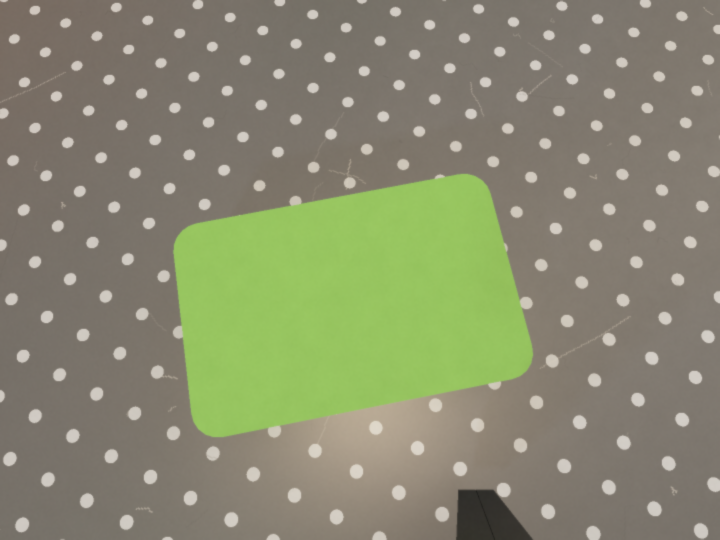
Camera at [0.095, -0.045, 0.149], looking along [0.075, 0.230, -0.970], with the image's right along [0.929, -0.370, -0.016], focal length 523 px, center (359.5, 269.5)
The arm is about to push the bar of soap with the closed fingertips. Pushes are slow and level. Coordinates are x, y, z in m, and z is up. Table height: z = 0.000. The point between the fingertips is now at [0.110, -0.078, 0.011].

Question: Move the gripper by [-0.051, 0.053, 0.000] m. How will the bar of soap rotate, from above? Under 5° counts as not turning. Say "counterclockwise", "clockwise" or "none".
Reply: clockwise
